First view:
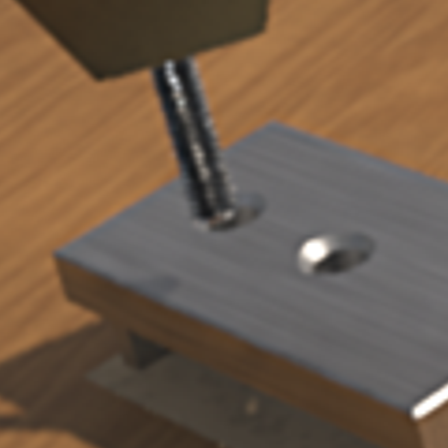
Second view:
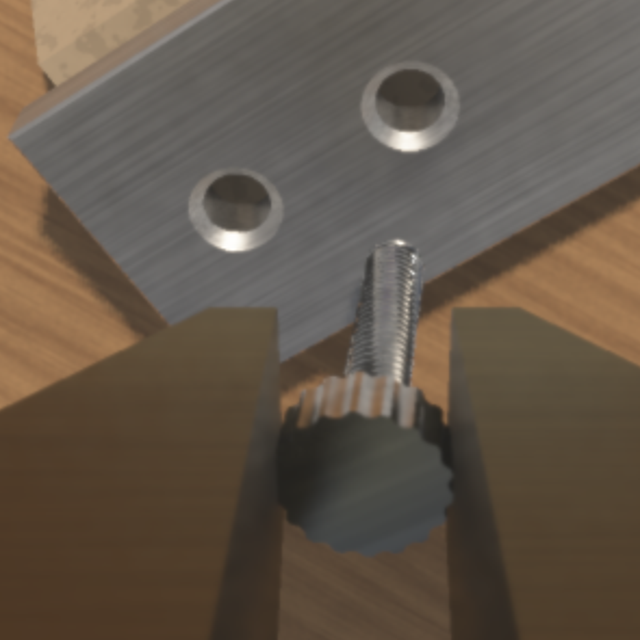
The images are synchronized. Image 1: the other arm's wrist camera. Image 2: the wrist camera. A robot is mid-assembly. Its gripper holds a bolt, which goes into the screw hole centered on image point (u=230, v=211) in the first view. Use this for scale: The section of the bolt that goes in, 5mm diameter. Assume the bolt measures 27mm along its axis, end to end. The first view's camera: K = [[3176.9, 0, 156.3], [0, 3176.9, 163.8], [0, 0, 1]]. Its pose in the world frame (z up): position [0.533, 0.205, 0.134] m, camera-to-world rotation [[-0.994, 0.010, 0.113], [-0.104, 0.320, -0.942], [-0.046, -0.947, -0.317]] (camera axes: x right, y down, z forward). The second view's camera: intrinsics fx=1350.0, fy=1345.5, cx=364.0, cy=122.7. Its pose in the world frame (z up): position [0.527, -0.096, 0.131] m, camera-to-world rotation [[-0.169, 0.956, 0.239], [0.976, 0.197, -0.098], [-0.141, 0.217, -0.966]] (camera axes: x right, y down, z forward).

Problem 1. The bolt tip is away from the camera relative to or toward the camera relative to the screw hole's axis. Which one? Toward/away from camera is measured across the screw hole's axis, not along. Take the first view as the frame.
toward

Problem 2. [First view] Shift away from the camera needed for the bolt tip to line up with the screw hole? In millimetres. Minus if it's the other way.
14

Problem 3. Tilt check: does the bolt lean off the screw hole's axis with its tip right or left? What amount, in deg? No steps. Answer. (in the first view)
0 deg

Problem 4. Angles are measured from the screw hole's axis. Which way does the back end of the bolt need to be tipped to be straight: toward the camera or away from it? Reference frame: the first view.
The back end needs to be tipped toward the camera.

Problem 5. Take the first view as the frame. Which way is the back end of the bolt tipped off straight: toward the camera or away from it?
The back end is tipped away from the camera.

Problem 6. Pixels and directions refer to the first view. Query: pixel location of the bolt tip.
[215, 213]

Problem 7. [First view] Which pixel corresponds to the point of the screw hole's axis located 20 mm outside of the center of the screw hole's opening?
[184, 49]

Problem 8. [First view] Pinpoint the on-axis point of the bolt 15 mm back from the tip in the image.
[176, 81]

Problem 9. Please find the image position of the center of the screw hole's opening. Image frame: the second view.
[235, 209]

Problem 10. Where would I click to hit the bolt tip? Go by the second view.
[394, 264]

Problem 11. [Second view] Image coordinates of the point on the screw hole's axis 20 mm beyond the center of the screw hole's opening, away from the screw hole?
[212, 339]

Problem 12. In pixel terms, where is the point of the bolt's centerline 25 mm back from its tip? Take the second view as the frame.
[364, 462]

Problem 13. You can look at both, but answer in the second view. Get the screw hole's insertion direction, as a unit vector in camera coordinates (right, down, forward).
[0.00, -0.42, 0.91]

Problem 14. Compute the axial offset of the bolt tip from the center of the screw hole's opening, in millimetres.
7 mm

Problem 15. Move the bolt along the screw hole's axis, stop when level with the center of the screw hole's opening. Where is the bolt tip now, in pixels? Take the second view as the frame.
[393, 220]

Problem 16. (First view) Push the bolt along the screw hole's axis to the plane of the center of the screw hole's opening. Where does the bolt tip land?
[232, 274]
